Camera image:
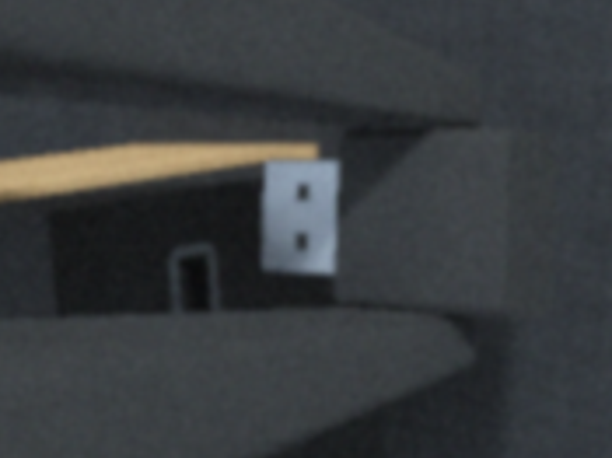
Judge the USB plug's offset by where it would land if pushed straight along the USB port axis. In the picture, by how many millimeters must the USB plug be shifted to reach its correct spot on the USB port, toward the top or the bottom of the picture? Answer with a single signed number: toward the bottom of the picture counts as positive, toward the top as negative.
+10.8 mm

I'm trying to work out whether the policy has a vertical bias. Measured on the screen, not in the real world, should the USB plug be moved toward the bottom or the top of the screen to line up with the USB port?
Bottom

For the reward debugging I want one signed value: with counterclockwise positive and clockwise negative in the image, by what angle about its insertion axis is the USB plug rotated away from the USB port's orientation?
-9°

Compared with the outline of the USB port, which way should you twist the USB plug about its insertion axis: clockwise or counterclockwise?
Twist it counterclockwise.

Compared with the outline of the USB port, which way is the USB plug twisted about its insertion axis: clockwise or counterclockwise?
It's twisted clockwise.

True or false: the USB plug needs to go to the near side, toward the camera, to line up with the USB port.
True

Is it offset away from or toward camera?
Away

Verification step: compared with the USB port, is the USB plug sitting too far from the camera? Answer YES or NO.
YES
